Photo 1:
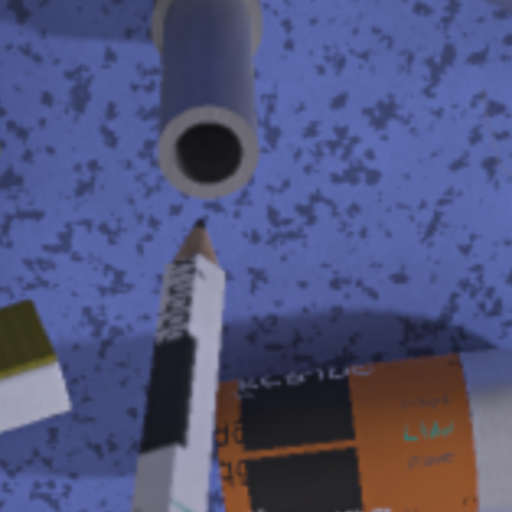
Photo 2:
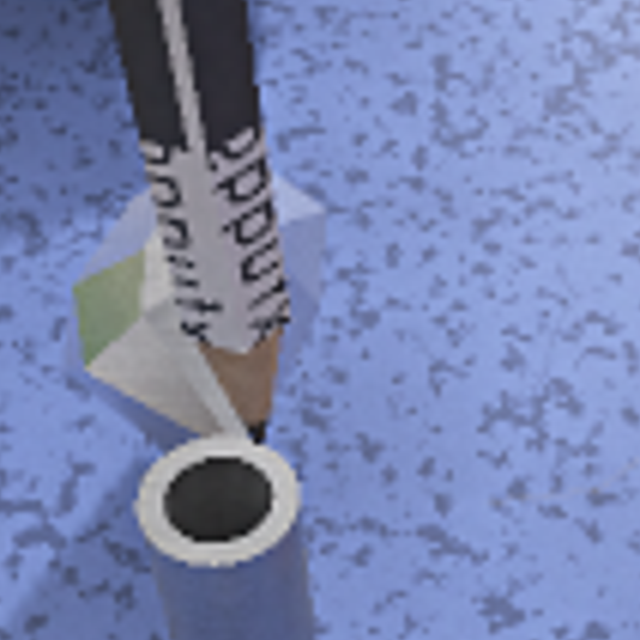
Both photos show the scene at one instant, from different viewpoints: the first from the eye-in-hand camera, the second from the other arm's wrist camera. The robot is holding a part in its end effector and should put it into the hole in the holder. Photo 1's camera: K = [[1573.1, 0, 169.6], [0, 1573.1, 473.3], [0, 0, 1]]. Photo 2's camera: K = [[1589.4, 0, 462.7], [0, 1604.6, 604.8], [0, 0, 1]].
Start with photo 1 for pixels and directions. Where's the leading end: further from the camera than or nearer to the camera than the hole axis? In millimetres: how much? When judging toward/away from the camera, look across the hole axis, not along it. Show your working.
Photo 1: leading end at [200, 221], hole at [208, 153]
Photo 2: leading end at [259, 440], hole at [218, 499]
Let g be the gap along the axis, d the offset away from photo 1's camera, and s the offset to the right in photo 1
s ≈ -1.2 mm
In photo 1 it looks 9.3 mm out along the axis: 0.46 g + 0.89 d = 9.3
In photo 2 it looks 4.1 mm out along the axis: 0.63 g - 0.31 d + 0.72 s = 4.1
Solving: g = 10.4 mm, d = 5.1 mm
=> 5.1 mm further
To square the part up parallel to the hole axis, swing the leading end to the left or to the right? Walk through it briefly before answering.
Leading end at [200, 221]
50 mm back along its center line: [176, 436]
If it were straight, that would be at [200, 437]
The difference has a component of 23.9 px to the left
At about 8.67 px/mm, that's 23.9 / 8.67 = 2.8 mm
Its rear end leans asin(2.8 / 50) = 3° that way, so its leading end points to the right
=> left
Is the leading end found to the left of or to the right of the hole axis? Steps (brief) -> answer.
Leading end at [200, 221], hole at [208, 153]
Gap along the axis ≈ 10.4 mm
Pushed straight in, it lands at [200, 185]
Its miss has a component of 8.1 px to the left
Scale that way ≈ 6.94 px/mm
Offset = 8.1 / 6.94 = 1.2 mm
=> left
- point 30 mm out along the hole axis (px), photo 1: [209, 262]
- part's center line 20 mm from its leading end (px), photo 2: [227, 273]
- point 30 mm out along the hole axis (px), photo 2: [169, 246]
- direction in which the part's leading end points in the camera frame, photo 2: [0.00, 0.52, 0.86]
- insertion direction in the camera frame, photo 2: [-0.01, 0.56, 0.83]
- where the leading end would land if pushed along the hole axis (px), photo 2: [270, 517]
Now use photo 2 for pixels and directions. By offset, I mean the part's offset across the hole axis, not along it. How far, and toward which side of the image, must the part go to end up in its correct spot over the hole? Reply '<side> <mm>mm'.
left 4.3mm
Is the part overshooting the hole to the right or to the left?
right
